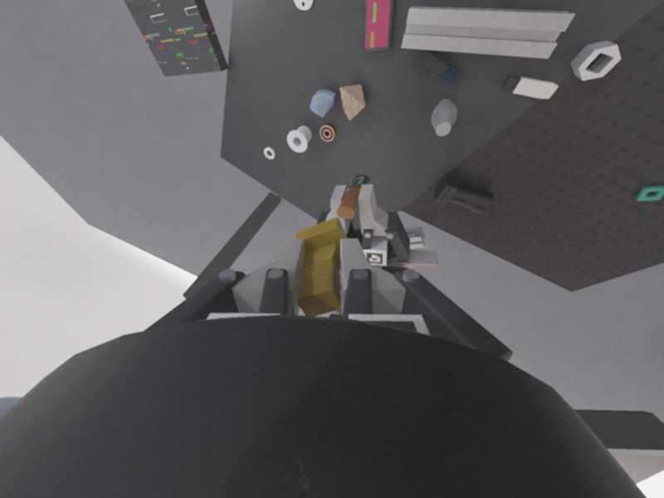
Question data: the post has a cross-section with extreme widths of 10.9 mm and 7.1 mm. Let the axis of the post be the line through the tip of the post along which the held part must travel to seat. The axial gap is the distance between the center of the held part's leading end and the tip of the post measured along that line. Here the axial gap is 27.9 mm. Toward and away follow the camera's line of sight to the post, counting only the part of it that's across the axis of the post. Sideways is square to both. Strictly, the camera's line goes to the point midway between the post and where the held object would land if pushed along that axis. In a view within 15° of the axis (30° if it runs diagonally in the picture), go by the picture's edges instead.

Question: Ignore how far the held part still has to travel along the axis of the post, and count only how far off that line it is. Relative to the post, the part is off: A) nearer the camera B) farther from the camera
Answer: B
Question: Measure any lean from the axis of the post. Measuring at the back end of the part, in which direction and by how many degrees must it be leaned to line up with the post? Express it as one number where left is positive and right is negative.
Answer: +12.5°
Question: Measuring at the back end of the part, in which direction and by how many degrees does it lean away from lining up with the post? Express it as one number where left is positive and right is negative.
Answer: -12.5°
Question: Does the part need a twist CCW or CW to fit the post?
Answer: It needs a 21.3° twist CW.
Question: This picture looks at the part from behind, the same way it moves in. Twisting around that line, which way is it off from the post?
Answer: Counterclockwise.
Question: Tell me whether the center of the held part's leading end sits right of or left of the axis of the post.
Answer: left
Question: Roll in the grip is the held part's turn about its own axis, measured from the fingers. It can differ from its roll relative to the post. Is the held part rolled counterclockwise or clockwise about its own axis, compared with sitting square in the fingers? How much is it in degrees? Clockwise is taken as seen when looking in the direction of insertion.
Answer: counterclockwise, 21.3 degrees
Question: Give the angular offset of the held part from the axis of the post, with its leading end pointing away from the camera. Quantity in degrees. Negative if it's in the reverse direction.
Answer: 6.8
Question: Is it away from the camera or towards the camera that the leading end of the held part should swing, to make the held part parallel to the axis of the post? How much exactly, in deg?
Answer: towards, 6.8 degrees
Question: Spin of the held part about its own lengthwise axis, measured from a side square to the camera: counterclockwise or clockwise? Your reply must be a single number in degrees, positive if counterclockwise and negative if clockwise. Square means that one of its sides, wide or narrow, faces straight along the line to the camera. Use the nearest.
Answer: 26.1
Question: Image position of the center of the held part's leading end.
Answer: x=323, y=240
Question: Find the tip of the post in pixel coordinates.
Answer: x=345, y=213
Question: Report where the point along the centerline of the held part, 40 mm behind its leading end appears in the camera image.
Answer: x=319, y=298
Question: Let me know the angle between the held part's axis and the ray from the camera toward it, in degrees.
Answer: 29.4 degrees
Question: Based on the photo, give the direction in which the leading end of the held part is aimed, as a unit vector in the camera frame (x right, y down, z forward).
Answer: [0.03, -0.49, 0.87]
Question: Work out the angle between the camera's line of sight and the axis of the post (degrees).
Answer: 25.2 degrees
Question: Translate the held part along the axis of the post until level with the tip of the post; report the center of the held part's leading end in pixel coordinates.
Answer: x=336, y=217
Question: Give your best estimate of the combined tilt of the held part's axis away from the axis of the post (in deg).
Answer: 14.2 degrees
